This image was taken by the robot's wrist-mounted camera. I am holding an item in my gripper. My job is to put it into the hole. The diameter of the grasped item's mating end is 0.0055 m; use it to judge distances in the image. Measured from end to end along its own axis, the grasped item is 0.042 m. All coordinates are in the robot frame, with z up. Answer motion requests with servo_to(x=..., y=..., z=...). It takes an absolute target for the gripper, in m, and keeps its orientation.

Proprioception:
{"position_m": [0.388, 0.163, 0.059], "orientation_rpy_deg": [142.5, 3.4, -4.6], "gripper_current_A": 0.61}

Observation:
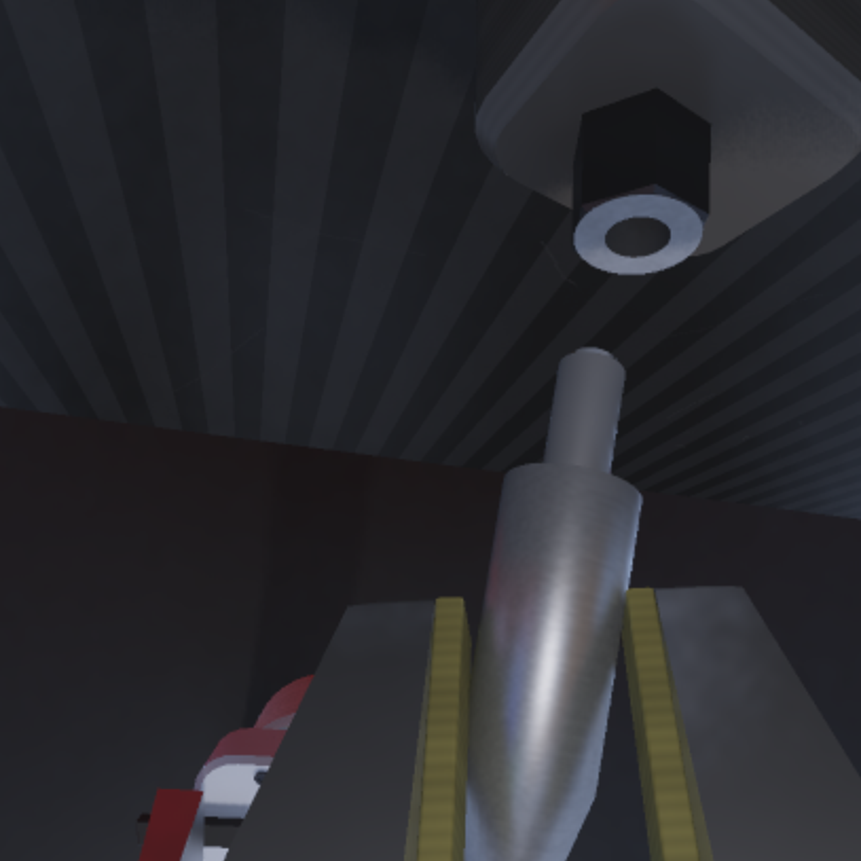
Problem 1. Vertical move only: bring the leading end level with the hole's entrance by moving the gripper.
servo_to(x=0.388, y=0.163, z=0.044)
